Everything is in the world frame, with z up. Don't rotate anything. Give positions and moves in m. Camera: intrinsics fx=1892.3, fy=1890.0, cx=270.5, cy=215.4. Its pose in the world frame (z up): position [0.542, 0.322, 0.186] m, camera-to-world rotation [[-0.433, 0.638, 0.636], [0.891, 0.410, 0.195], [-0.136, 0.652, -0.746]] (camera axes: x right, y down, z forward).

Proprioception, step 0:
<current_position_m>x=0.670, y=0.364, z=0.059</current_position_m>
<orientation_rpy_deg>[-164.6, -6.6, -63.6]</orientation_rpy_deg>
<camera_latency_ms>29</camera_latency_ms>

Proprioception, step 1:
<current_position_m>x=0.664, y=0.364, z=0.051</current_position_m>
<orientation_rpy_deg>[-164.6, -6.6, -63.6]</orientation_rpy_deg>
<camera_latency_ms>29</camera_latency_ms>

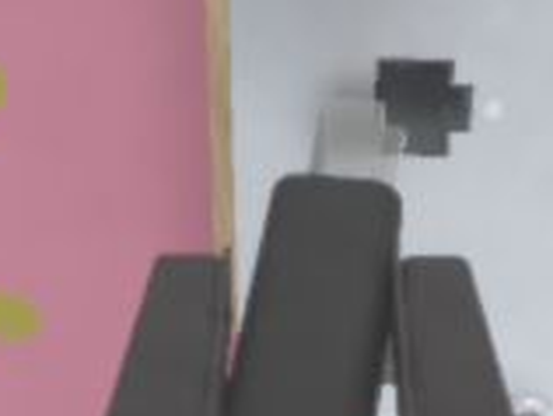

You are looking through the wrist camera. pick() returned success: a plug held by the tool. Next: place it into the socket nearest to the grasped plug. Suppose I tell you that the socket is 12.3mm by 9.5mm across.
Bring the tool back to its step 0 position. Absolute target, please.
x=0.670, y=0.364, z=0.059
